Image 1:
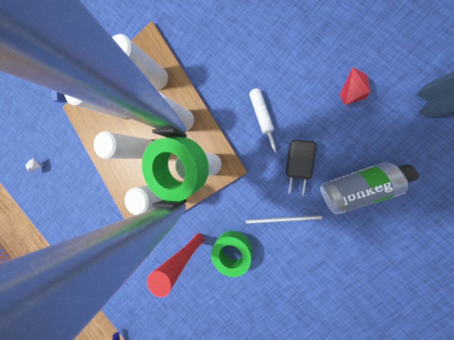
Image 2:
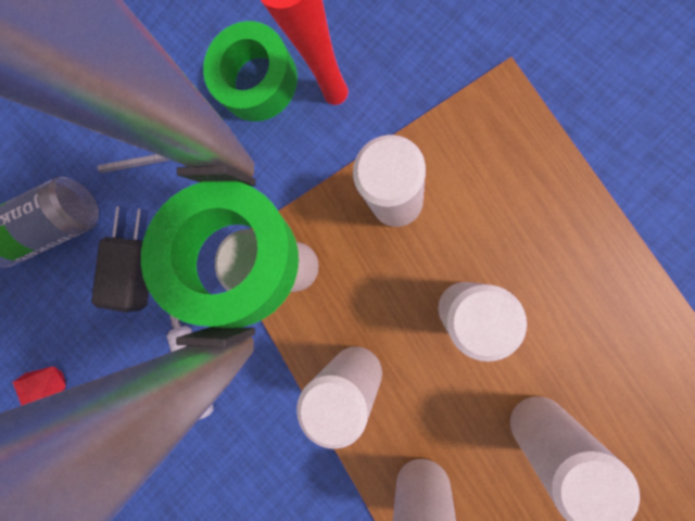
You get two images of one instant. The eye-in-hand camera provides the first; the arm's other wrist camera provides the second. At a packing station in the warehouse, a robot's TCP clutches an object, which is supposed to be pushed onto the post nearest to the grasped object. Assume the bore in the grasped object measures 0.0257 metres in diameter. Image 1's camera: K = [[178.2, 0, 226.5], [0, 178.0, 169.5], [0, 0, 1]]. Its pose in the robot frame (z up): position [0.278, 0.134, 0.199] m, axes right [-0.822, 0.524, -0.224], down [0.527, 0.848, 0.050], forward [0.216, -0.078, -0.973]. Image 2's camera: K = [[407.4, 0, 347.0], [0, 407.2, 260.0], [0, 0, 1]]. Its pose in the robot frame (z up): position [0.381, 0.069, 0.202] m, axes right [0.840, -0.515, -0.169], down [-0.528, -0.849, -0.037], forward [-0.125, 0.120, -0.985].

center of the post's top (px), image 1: (187, 165)
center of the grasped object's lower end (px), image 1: (182, 166)
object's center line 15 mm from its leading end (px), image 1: (170, 170)
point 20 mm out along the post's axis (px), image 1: (175, 166)
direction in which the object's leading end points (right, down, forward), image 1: [0.32, -0.21, 0.92]
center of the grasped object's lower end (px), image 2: (234, 262)
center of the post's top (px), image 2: (244, 263)
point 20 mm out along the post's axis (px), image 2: (216, 260)
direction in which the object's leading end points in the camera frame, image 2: [0.06, 0.20, 0.98]
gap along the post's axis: 8.3 mm
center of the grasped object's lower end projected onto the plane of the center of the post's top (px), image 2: (244, 262)
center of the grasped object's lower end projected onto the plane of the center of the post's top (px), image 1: (187, 165)

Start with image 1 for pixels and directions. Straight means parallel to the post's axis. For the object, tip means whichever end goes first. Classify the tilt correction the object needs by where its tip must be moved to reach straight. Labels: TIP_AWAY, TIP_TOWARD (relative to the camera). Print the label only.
TIP_AWAY

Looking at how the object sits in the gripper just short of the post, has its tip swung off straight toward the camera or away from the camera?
Its tip has swung 7° toward the camera.

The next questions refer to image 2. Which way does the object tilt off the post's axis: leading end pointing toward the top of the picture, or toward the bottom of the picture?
down

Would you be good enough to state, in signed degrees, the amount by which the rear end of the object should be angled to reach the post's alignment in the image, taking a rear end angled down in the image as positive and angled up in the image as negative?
+10°

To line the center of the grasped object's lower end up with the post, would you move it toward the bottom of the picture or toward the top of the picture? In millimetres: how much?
down, 0.1 mm
